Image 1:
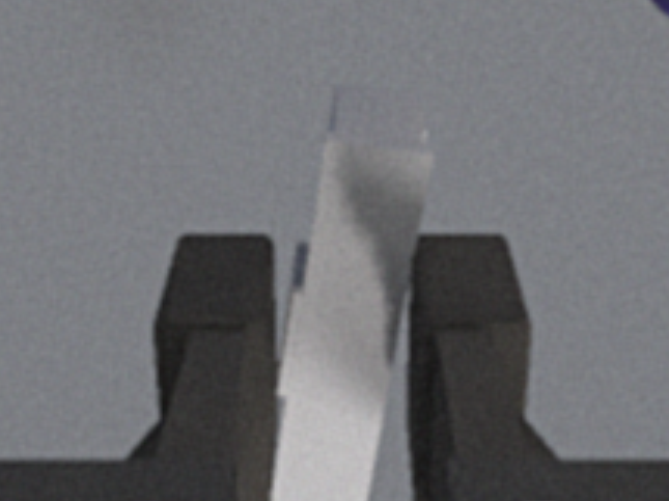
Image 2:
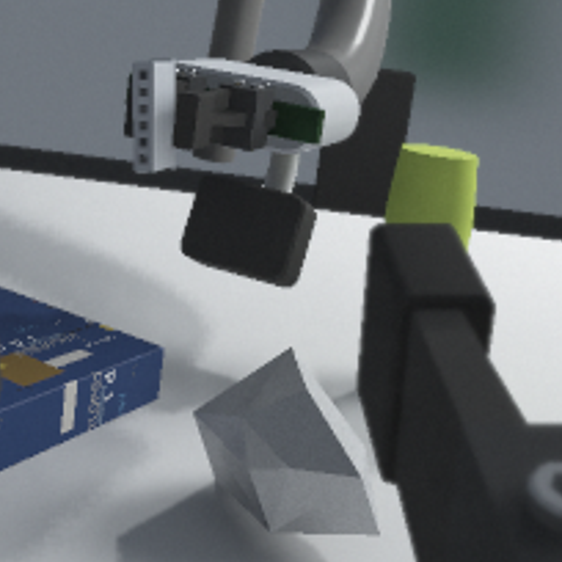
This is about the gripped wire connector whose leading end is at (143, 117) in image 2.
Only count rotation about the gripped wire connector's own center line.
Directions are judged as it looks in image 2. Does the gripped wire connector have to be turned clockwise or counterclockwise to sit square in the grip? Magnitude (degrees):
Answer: Clockwise, 8°
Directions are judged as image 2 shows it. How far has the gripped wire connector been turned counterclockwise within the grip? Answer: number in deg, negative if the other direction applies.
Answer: +8
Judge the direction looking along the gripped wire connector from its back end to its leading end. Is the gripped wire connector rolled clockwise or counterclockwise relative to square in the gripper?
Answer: Clockwise
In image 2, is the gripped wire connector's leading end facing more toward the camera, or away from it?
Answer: Toward
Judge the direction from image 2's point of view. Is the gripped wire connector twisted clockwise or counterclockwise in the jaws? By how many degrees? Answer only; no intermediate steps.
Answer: Counterclockwise, 8°
